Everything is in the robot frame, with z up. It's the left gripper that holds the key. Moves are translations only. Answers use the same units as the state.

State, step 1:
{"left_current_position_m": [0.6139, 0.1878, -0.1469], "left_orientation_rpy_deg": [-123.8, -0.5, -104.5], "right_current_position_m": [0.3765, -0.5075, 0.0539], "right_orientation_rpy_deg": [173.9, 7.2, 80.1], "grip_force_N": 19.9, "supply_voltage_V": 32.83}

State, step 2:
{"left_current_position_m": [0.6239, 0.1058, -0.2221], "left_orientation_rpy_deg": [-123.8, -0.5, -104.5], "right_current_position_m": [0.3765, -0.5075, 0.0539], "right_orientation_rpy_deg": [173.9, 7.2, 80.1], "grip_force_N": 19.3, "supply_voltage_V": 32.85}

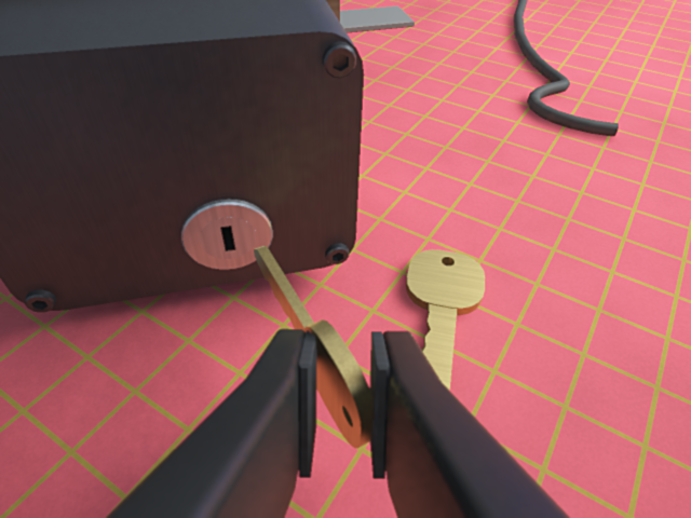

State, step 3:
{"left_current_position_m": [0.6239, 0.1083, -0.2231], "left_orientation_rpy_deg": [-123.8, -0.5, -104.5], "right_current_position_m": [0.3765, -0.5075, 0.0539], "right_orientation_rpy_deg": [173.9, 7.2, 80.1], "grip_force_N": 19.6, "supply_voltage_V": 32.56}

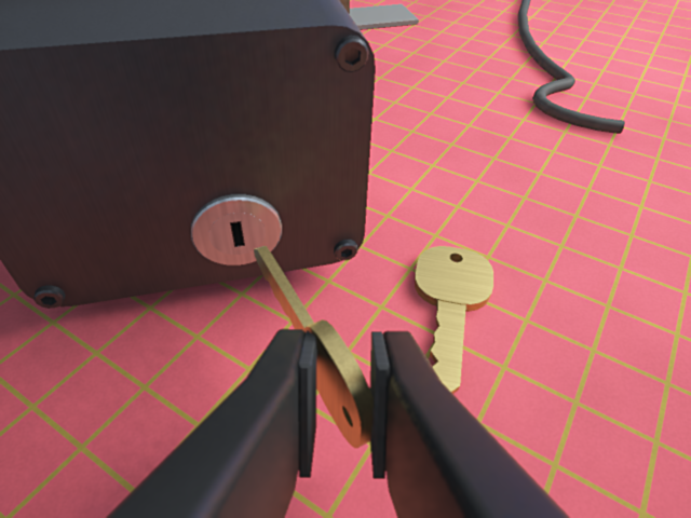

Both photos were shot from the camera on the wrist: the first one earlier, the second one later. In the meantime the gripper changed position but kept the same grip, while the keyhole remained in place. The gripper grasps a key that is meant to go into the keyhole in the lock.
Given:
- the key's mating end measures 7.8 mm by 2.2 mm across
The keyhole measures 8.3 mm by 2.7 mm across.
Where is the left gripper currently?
[0.6239, 0.1083, -0.2231]
